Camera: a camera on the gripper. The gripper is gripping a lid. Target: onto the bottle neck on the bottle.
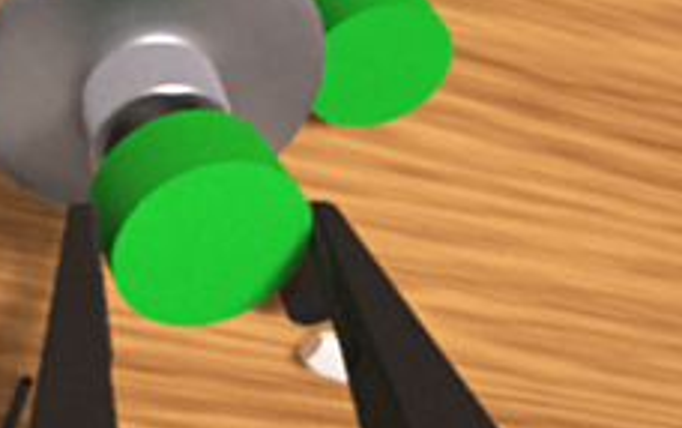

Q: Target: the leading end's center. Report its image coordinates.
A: (181,192)
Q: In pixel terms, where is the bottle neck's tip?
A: (163,148)
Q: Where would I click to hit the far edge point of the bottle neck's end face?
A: (178,197)
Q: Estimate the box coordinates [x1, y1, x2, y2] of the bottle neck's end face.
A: [93, 91, 234, 200]
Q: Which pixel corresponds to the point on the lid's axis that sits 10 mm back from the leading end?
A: (201,229)
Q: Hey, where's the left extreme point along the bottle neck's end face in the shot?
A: (95,167)
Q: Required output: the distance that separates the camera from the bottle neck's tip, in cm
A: 18.4 cm
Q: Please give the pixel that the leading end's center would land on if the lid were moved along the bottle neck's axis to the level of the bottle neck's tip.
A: (164,132)
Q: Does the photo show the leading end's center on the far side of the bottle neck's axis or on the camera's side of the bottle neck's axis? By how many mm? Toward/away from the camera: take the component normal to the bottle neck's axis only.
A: 3.3 mm to the camera's side
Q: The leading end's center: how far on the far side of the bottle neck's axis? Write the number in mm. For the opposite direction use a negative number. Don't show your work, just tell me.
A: -3.3
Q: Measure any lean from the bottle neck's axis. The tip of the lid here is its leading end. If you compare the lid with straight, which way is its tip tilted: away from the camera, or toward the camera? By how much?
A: Away from the camera, 4 degrees
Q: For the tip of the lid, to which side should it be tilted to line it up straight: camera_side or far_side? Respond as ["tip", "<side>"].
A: ["tip", "camera_side"]
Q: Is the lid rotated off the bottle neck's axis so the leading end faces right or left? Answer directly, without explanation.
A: Left
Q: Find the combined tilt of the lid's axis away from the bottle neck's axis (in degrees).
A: 9
